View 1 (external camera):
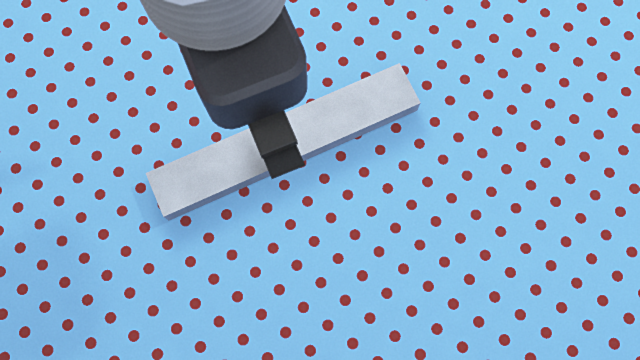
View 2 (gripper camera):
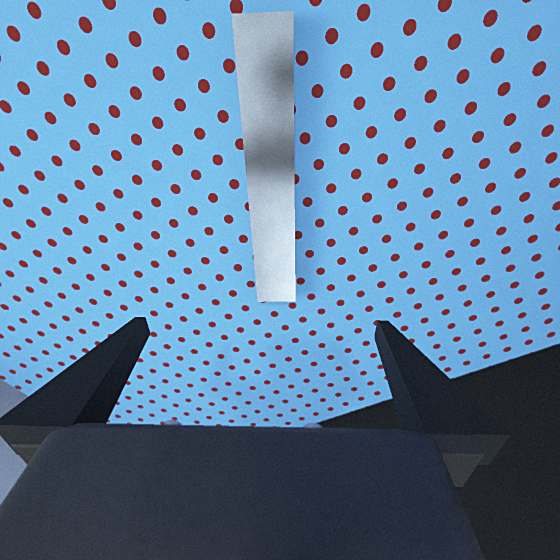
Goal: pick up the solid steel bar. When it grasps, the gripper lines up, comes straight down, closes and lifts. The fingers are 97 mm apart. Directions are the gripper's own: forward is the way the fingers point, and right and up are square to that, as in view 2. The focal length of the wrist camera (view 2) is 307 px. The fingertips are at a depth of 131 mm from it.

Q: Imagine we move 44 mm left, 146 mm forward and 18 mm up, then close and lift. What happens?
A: A finger hits the solid steel bar on the way in.

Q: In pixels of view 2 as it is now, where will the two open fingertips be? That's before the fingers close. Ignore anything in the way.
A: [157, 184] and [279, 185]
